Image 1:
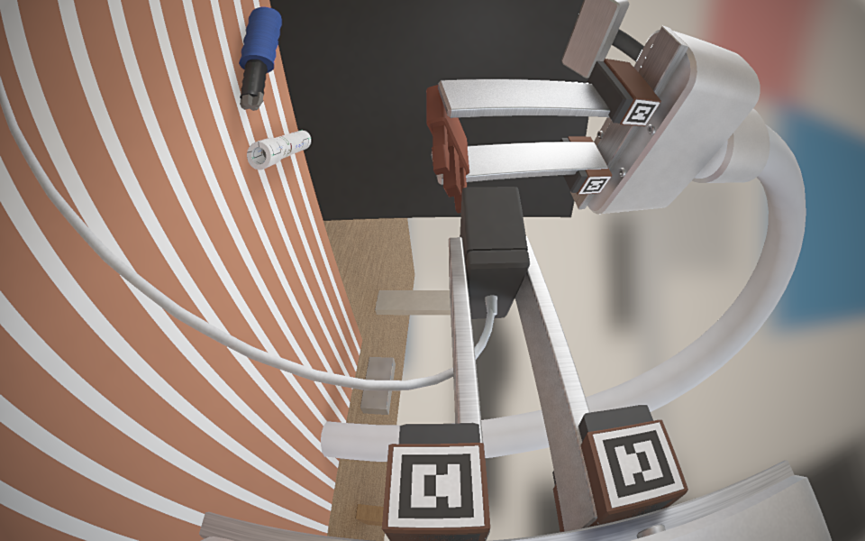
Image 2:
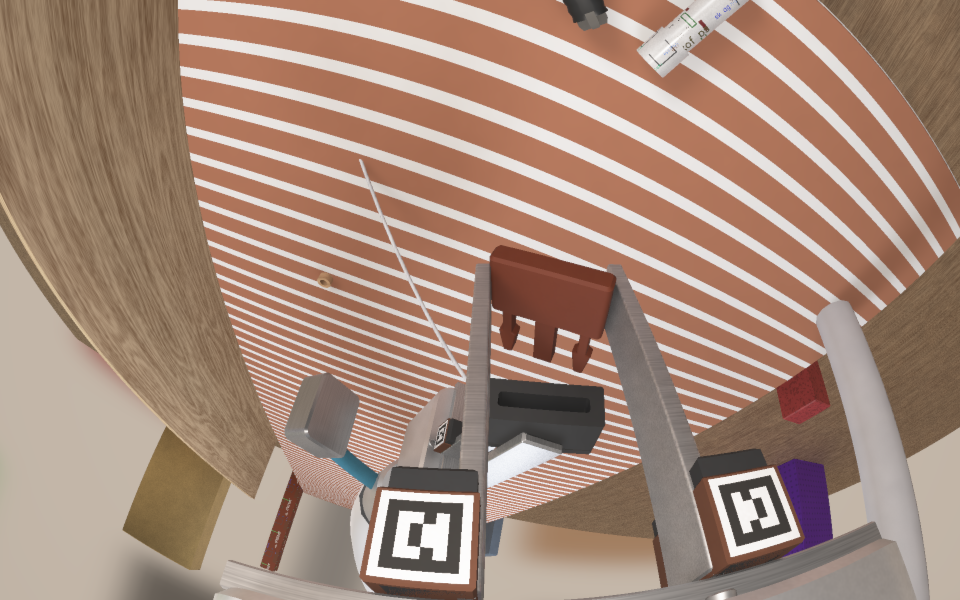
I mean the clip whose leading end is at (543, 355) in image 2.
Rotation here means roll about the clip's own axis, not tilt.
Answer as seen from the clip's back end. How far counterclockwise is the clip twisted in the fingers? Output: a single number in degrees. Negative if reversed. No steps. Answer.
-24
